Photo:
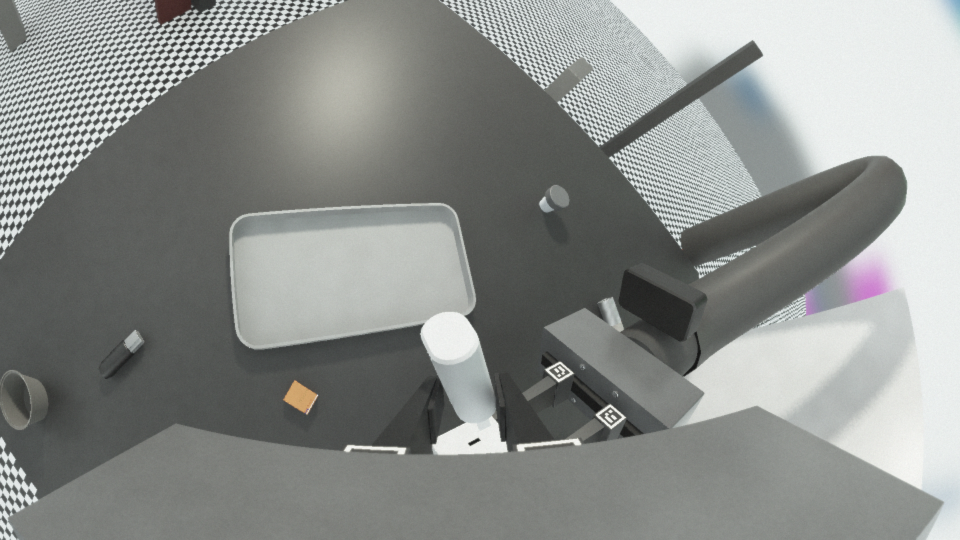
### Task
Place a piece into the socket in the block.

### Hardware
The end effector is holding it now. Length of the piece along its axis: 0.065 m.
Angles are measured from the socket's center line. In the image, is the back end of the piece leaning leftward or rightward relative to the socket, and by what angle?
Leftward, 9°

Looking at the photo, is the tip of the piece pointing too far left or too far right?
It's pointing too far right.

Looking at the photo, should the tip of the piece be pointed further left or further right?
It should be pointed further left.

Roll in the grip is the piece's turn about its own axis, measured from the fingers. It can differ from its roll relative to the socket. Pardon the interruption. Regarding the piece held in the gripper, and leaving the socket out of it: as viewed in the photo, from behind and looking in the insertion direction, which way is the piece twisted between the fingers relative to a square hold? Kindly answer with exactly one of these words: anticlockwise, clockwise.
anticlockwise

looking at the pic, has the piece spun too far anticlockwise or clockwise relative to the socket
clockwise

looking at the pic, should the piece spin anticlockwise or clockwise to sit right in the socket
anticlockwise

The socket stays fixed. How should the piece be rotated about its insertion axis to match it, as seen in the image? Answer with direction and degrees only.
counterclockwise 8 degrees

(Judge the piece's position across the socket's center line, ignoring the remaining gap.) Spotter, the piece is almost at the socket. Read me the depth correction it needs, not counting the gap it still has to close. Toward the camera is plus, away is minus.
+2 mm

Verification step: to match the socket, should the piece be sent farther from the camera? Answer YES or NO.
NO

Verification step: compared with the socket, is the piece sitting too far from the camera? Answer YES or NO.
YES

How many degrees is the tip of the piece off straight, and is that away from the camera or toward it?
5°, away from the camera

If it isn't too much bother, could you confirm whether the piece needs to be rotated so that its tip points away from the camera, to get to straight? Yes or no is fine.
No

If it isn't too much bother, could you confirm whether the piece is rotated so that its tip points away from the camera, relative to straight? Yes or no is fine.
Yes
